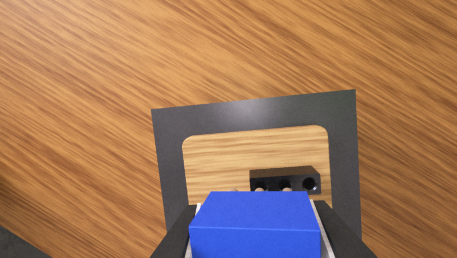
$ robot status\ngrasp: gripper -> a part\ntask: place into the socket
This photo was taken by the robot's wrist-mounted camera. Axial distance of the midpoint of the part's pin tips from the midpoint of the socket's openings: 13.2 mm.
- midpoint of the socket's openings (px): (285, 186)
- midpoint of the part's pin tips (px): (259, 192)
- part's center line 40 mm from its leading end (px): (252, 247)
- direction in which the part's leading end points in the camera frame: [0.18, -0.14, 0.98]
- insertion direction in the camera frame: [0.07, -0.11, 0.99]
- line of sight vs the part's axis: 22.6°
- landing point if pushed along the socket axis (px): (258, 183)
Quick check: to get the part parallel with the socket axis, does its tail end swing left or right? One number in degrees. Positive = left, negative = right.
-6.1
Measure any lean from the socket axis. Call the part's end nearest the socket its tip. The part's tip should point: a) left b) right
a
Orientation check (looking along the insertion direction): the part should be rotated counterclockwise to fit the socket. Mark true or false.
True
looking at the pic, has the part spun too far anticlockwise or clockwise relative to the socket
clockwise
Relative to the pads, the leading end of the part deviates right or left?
right
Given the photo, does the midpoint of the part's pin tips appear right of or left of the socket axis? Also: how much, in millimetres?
left, 12 mm
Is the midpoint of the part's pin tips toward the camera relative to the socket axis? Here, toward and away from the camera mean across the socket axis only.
yes
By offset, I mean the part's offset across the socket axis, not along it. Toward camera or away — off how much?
5 mm toward the camera.
